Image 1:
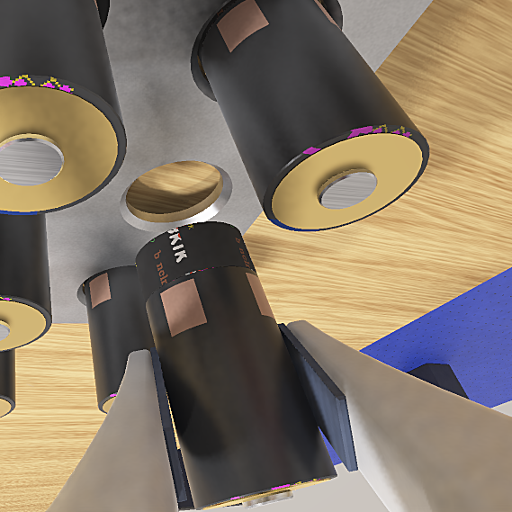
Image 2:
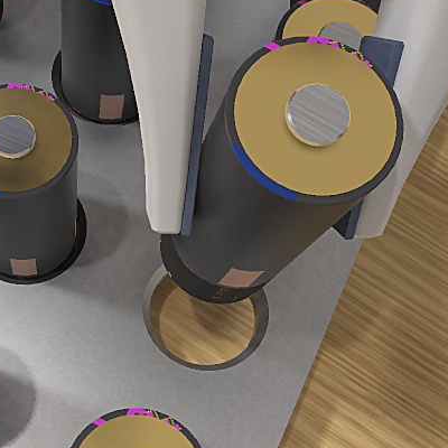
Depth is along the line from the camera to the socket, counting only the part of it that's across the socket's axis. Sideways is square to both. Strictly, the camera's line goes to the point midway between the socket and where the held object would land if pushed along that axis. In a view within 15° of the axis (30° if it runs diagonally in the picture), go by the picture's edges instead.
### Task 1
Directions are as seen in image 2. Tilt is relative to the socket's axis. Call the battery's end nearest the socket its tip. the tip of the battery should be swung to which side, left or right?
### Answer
right

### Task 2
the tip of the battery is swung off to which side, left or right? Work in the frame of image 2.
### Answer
left

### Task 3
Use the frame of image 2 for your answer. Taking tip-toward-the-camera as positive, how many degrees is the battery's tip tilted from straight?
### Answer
-3 degrees

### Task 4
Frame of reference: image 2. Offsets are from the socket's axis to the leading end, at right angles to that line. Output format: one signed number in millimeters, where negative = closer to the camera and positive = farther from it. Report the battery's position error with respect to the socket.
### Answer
5

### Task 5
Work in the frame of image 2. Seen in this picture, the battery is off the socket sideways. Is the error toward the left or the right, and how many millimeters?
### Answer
Toward the left, 5 mm

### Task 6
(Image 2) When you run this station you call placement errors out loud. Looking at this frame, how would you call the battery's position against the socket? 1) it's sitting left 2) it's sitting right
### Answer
1

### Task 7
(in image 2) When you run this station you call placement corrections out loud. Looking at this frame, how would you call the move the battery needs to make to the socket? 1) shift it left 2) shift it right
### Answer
2
